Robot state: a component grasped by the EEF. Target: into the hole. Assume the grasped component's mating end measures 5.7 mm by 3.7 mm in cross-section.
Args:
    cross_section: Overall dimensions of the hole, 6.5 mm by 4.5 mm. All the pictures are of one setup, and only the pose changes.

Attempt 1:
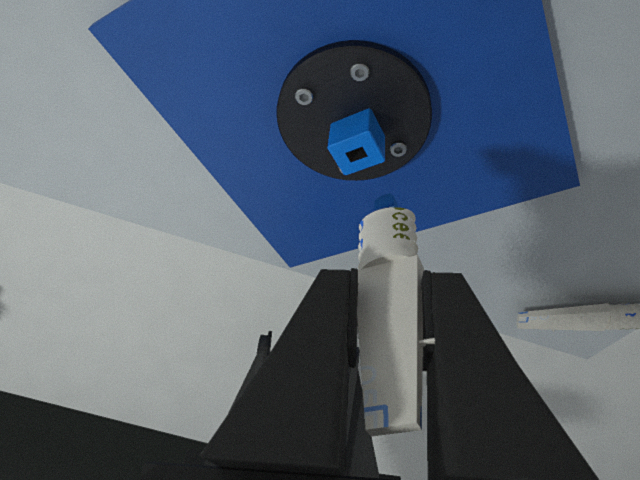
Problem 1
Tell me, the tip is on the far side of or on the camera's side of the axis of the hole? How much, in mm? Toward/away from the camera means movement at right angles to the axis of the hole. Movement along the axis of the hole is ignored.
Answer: camera's side, 4.2 mm

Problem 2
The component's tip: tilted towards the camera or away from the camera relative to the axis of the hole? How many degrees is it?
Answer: away, 2.2°

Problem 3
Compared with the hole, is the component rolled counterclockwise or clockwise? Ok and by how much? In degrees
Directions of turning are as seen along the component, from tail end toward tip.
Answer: clockwise, 2.5°

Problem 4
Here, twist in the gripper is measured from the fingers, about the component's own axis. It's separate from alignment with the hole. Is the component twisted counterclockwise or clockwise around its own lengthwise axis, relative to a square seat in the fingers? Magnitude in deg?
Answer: counterclockwise, 21.9°

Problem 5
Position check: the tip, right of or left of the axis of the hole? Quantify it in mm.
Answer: right, 9.6 mm

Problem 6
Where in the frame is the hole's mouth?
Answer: [356, 154]

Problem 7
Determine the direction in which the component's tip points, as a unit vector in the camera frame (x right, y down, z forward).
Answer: [0.08, -0.70, 0.71]

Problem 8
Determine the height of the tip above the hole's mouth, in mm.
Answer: 25.5 mm

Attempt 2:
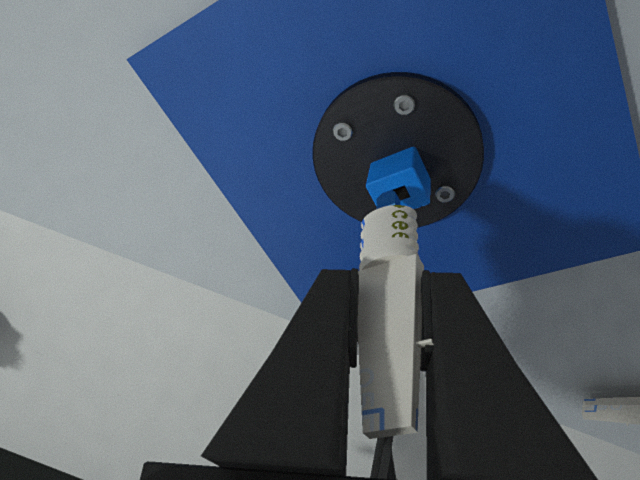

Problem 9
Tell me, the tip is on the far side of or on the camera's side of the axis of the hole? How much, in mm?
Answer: camera's side, 3.0 mm

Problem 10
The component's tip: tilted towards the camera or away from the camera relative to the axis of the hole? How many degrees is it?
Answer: towards, 9.3°

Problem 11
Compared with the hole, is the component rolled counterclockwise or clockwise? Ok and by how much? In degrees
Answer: counterclockwise, 0.5°

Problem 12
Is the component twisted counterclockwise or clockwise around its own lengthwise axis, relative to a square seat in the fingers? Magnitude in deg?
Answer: counterclockwise, 27.1°

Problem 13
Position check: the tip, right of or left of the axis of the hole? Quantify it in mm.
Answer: left, 2.7 mm

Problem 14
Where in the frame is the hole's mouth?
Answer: [397, 194]

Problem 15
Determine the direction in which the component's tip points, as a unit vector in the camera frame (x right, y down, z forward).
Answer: [0.09, -0.73, 0.68]

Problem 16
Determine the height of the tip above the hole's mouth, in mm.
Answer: 4.9 mm

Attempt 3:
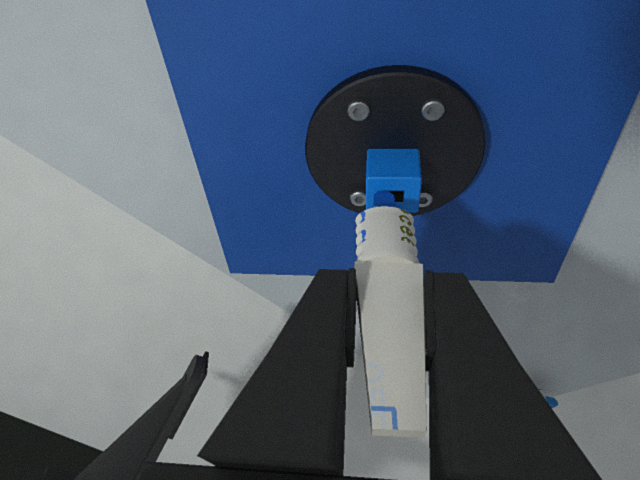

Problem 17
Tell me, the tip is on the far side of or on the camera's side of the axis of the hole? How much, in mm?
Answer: camera's side, 1.3 mm

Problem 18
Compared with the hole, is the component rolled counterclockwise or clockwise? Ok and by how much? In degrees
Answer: clockwise, 3.9°

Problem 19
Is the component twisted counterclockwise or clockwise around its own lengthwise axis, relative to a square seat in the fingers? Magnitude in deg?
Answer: clockwise, 3.9°

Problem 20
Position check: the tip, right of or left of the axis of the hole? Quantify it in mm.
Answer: left, 2.9 mm

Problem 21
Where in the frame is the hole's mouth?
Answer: [392, 196]

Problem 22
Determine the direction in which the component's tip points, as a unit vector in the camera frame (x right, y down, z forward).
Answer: [0.04, -0.73, 0.68]

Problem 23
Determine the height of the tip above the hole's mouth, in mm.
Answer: 0.2 mm

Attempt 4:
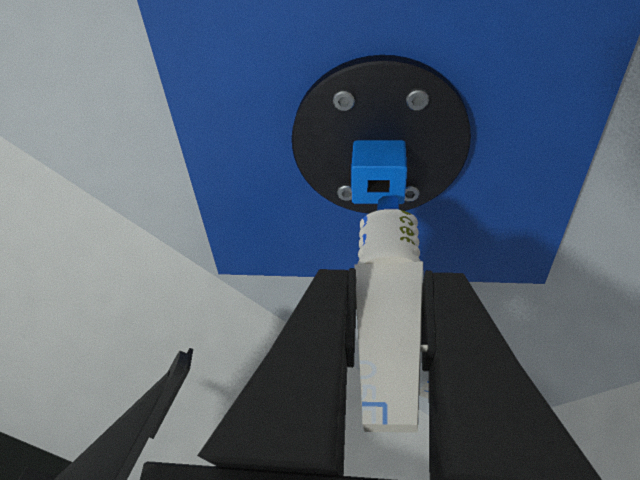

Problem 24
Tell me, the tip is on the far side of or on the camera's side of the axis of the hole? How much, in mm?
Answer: far side, 3.3 mm

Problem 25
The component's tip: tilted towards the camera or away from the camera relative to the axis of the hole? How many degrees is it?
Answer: 0.0°

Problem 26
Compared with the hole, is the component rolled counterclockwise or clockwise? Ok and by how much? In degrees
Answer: counterclockwise, 5.9°

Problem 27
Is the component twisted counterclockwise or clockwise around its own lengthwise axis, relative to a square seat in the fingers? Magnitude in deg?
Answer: counterclockwise, 5.9°

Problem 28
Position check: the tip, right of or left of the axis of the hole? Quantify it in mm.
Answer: right, 2.8 mm

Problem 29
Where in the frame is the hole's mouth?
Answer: [378, 186]

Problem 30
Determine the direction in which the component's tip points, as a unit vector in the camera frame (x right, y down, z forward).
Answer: [0.09, -0.69, 0.72]

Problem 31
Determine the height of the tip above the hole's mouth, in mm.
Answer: 1.5 mm

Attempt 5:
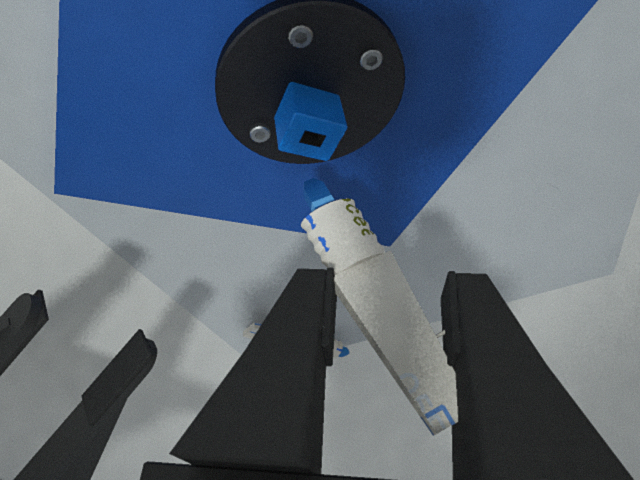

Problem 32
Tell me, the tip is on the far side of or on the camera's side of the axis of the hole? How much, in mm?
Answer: far side, 6.1 mm

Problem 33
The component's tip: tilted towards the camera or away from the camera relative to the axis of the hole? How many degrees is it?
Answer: towards, 11.9°

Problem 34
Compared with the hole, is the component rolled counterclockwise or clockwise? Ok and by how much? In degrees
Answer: counterclockwise, 21.6°

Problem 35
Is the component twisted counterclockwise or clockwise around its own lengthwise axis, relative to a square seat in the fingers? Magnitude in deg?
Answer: clockwise, 11.0°

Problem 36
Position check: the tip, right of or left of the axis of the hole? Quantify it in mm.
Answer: left, 3.2 mm

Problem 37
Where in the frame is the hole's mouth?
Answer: [312, 139]

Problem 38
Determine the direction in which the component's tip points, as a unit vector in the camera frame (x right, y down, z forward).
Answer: [-0.46, -0.79, 0.40]

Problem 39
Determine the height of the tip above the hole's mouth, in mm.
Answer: 9.7 mm

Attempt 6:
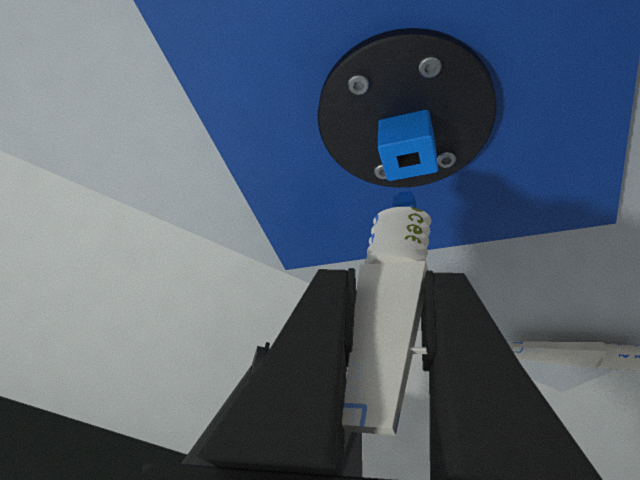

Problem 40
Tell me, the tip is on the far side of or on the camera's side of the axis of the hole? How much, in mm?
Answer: far side, 4.6 mm

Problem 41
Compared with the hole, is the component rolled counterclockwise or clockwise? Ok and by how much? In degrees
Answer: counterclockwise, 1.6°

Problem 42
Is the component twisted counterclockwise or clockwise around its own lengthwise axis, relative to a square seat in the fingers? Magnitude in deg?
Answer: counterclockwise, 15.9°

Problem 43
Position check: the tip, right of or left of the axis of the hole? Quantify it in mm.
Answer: left, 1.1 mm

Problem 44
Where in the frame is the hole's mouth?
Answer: [408, 160]

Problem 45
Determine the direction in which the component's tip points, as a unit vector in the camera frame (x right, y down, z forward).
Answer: [0.22, -0.72, 0.66]

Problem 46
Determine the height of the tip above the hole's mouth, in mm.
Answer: 9.8 mm
